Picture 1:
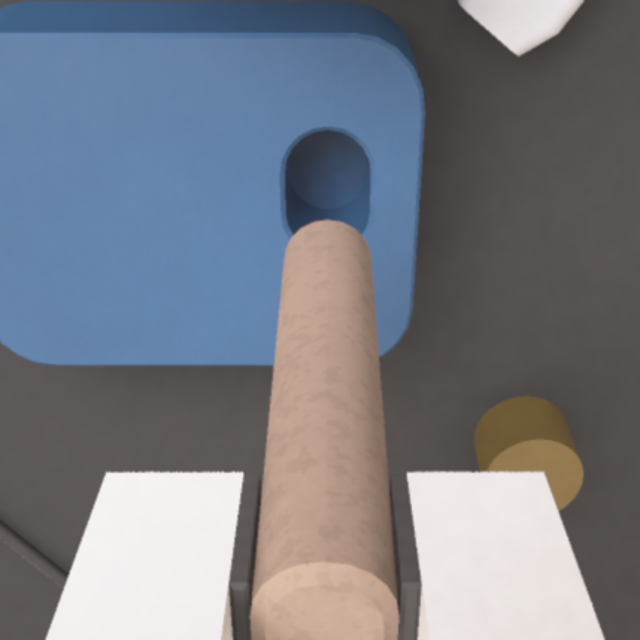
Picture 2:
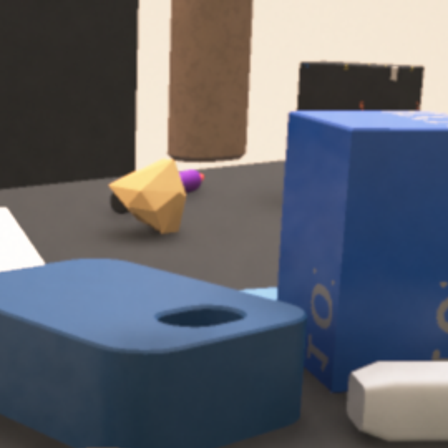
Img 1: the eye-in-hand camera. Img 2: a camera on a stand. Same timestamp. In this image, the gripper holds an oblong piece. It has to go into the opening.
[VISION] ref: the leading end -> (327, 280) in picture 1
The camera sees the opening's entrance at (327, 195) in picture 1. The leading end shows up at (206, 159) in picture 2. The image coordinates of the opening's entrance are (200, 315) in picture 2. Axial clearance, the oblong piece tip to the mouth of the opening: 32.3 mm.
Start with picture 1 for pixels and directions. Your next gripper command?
It's lined up and straight, so slide it straight in.
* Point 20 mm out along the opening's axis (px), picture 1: (328, 244)
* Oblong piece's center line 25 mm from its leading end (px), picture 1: (326, 373)
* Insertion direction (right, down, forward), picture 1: [0.00, -0.63, 0.77]
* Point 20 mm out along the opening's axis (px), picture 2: (204, 220)
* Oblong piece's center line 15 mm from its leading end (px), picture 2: (209, 81)
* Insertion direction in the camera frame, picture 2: [-0.02, 0.95, 0.32]
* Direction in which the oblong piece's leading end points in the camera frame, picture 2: [-0.02, 0.95, 0.32]
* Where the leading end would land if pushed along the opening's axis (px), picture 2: (200, 315)
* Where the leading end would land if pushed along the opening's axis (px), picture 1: (327, 195)
